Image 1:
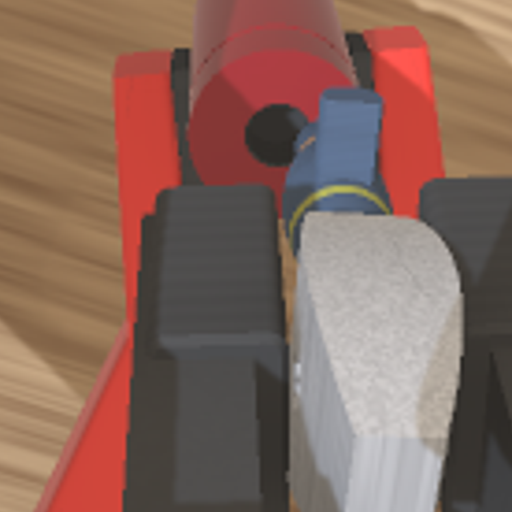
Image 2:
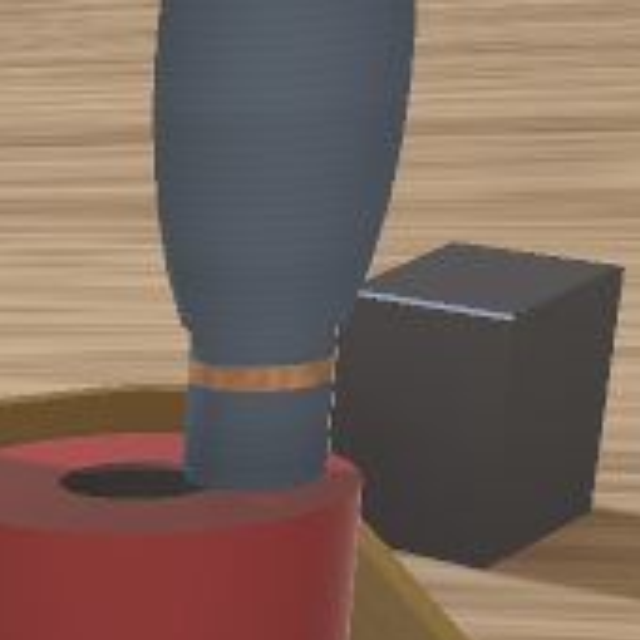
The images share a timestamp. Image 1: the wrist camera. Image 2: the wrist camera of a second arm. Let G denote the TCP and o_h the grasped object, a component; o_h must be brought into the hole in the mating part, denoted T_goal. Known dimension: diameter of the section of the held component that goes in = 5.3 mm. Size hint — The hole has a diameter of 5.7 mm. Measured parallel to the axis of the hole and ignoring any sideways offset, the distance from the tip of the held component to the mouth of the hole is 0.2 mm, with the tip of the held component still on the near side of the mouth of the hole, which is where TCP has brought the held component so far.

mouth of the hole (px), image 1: x=278, y=135
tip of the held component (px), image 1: x=324, y=145
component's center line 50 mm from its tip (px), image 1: x=383, y=450
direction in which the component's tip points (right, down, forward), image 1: [-0.03, -0.37, 0.93]
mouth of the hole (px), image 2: x=140, y=479
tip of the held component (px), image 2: x=253, y=475
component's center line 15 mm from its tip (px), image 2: x=281, y=63
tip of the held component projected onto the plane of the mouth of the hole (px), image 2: x=252, y=478
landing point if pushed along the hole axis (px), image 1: x=324, y=145
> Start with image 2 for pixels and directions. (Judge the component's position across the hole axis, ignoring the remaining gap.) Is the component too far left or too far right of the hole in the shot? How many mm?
Right, 4.2 mm
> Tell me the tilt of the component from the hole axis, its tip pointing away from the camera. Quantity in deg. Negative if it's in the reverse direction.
0.0
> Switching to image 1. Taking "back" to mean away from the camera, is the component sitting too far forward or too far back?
too far back
